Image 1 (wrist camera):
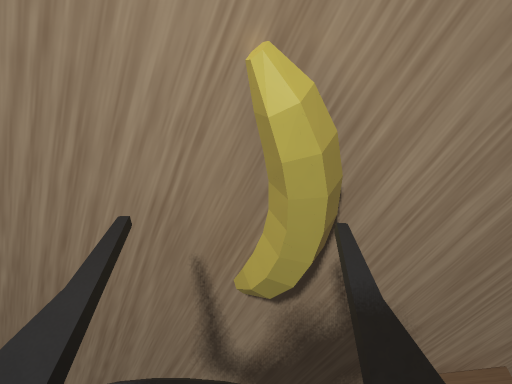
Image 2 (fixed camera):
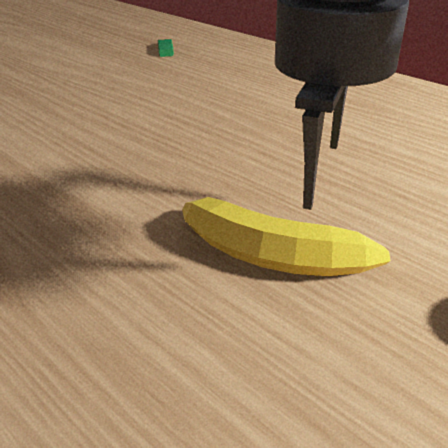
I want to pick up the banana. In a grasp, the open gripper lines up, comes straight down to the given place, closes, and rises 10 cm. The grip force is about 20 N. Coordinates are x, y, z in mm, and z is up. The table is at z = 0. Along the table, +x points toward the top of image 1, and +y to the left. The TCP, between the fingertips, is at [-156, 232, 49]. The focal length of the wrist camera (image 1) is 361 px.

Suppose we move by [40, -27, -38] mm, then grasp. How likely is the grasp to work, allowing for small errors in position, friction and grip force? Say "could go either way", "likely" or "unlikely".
unlikely

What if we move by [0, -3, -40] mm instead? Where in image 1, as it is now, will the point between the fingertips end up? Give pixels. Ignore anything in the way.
[248, 161]

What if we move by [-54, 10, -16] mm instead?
[217, 285]

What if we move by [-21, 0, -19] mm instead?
[238, 230]

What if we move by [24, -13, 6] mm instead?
[273, 176]

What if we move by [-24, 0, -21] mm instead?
[238, 232]

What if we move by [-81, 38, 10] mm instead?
[155, 368]

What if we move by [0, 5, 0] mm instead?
[218, 223]
